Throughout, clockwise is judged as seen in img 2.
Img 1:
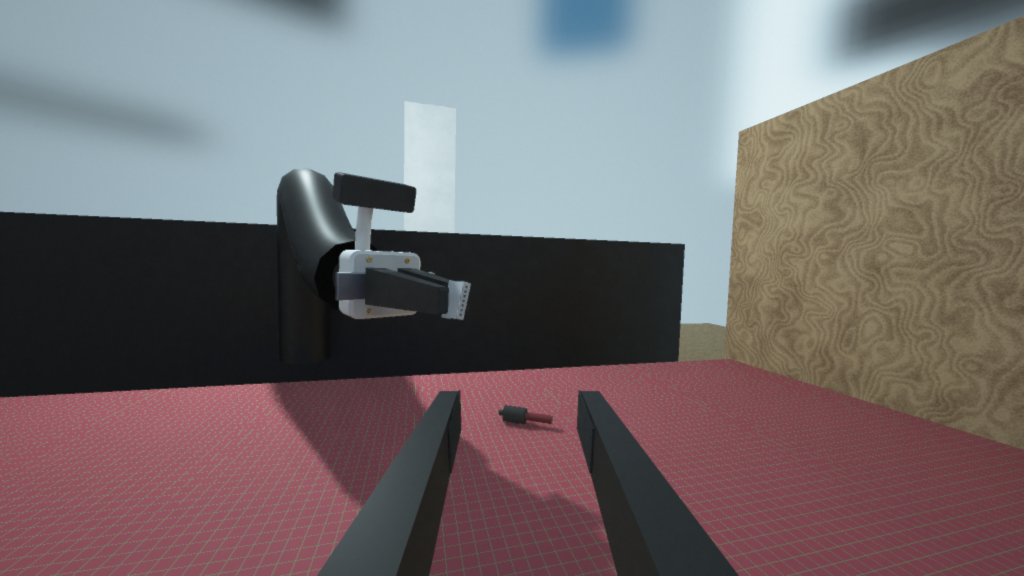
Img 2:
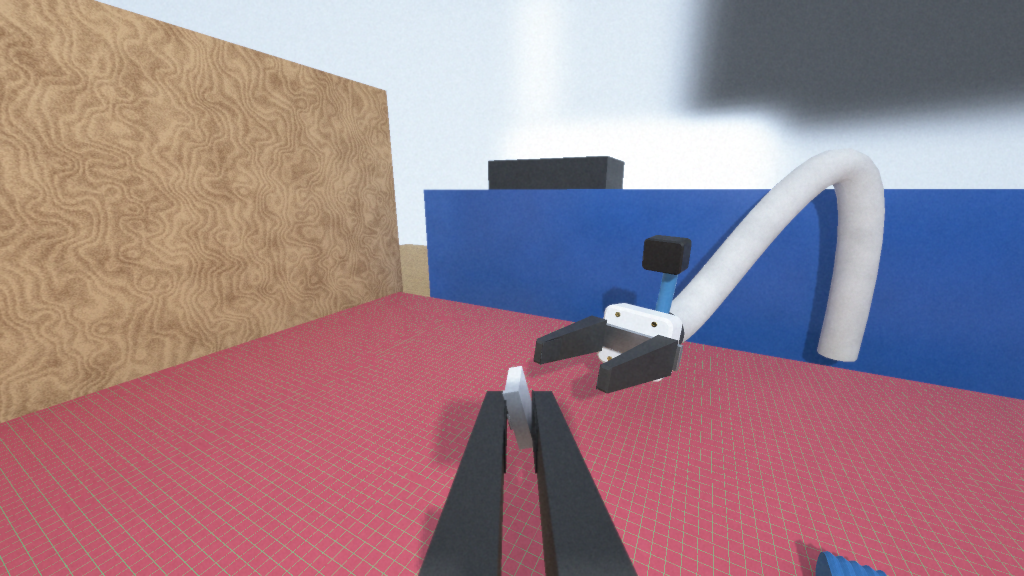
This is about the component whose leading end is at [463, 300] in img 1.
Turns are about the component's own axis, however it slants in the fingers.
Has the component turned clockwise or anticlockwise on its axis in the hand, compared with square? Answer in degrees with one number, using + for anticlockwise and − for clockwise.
14
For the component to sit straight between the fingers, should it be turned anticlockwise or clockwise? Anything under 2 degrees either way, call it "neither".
Clockwise
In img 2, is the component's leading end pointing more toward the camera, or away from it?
Away
